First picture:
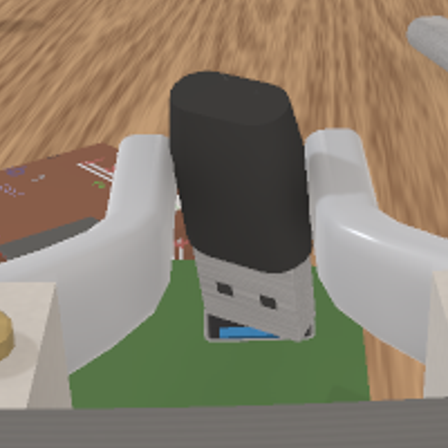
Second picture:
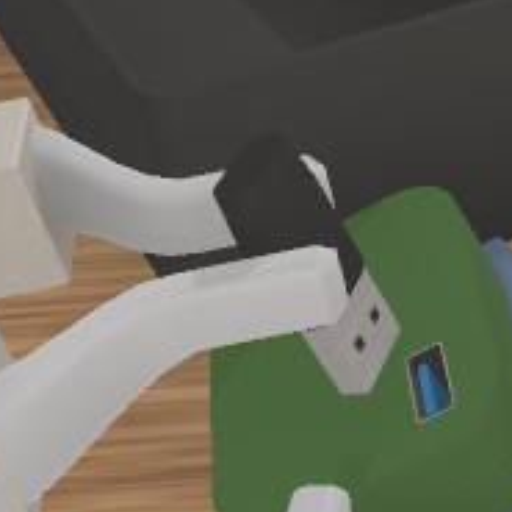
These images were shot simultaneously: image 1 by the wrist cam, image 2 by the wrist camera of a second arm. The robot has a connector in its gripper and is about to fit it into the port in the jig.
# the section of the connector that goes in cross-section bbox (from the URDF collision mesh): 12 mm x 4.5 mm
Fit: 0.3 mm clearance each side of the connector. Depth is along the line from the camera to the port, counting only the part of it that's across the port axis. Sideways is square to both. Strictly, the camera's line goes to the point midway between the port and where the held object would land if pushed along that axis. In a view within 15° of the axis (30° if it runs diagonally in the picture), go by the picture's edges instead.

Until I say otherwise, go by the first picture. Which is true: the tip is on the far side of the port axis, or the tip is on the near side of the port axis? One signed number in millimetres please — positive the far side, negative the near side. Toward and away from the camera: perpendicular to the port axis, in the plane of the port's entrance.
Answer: -4.6

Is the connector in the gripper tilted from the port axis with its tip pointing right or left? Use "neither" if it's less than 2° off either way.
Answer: Right

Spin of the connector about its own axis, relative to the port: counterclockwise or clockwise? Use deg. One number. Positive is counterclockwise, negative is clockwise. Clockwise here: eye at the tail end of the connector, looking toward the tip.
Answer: -28

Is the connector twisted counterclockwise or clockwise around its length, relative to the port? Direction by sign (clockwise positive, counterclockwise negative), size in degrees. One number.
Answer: 28

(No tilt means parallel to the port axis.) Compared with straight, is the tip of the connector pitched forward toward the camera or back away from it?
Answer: The tip is pitched forward toward the camera.

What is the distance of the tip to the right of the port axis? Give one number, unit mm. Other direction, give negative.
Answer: 0.1

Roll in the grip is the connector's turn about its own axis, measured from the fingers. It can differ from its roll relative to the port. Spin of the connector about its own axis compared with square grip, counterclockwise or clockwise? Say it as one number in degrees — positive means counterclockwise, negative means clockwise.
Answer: -28
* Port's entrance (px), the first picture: x=259, y=321
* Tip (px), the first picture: x=260, y=314
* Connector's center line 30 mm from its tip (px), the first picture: x=230, y=110
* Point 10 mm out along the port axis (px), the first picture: x=258, y=269
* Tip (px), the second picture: x=372, y=361
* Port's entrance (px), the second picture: x=429, y=381
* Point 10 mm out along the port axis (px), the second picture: x=394, y=334
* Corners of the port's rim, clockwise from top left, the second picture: x=407, y=359, x=439, y=343, x=453, y=405, x=419, y=422
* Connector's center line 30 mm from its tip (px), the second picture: x=256, y=176
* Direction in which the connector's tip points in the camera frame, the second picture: [0.39, 0.65, 0.65]
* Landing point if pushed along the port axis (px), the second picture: x=399, y=396
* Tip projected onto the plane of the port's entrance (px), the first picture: x=260, y=352
